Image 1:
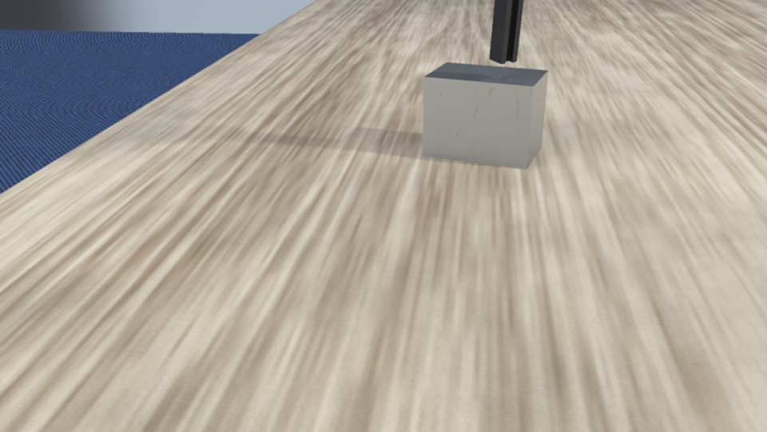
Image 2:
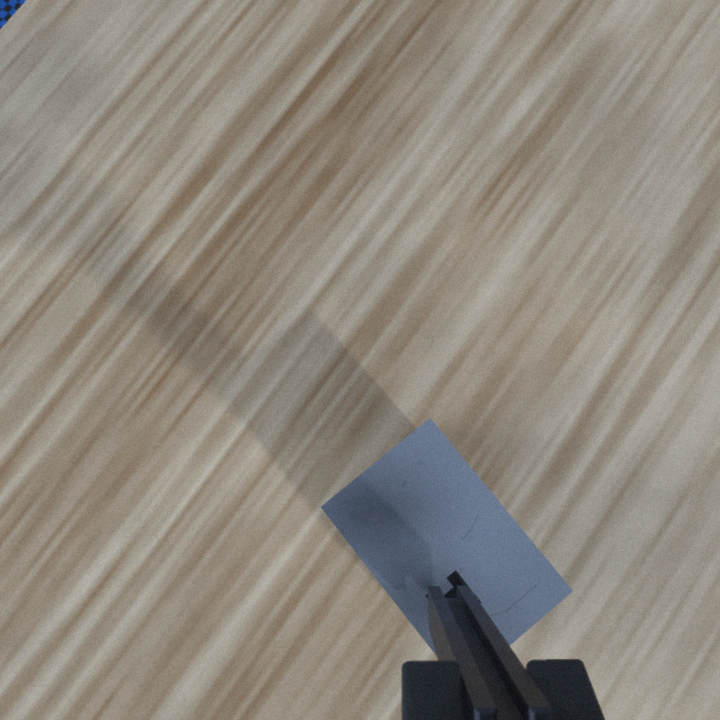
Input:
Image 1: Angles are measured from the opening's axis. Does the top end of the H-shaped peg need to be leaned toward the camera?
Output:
No
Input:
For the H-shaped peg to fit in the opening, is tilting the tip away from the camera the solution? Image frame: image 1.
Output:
No
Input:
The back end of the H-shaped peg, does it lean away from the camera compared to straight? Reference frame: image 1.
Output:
No
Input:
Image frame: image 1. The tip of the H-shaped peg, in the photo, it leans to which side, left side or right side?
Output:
left
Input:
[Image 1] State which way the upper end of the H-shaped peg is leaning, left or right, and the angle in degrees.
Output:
Right, 2 degrees
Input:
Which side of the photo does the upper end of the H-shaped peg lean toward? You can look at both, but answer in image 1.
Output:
The right.
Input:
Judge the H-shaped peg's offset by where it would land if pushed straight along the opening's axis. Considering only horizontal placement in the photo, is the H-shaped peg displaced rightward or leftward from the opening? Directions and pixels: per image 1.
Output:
It's displaced leftward.
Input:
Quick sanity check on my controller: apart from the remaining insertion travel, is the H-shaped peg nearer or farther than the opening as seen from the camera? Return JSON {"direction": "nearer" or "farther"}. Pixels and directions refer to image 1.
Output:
{"direction": "nearer"}
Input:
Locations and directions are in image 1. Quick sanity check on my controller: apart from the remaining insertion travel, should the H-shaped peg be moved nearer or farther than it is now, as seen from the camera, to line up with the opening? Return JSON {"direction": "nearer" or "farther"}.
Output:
{"direction": "farther"}
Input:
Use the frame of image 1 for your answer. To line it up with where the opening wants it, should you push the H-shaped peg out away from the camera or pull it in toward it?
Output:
Push out
